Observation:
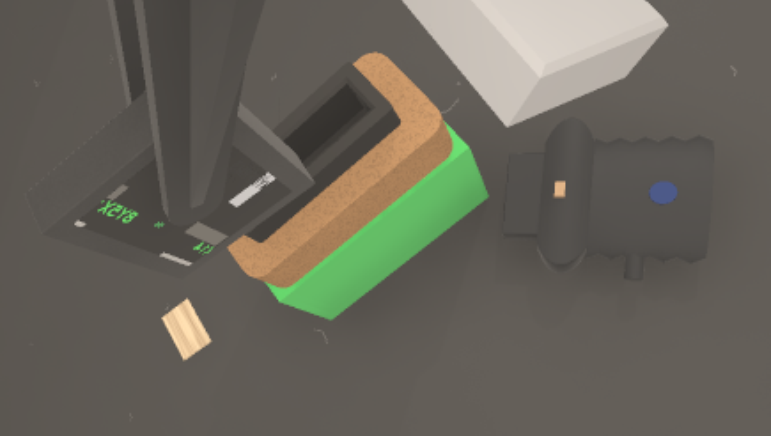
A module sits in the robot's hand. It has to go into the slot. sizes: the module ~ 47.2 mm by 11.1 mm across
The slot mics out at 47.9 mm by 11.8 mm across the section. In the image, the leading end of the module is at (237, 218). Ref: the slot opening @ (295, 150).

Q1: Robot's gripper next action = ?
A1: Roll the module 6 degrees anticlockwise, as seen from its back end. Move the module 12 mm to the right and 24 mm toward the top of the picture. Then guide it straight in.
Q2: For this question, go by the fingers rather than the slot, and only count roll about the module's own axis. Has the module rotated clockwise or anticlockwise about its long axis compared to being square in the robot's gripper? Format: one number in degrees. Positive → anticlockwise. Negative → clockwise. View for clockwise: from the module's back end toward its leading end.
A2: 0
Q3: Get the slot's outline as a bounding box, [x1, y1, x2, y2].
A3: [227, 81, 370, 215]
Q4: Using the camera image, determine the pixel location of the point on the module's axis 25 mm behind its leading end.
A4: (197, 195)
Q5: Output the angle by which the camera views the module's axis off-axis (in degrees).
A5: 28
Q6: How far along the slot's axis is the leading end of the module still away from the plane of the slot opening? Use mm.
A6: 17 mm
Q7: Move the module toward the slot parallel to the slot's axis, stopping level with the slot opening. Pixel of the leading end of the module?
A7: (260, 231)
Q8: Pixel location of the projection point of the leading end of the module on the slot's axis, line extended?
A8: (275, 131)
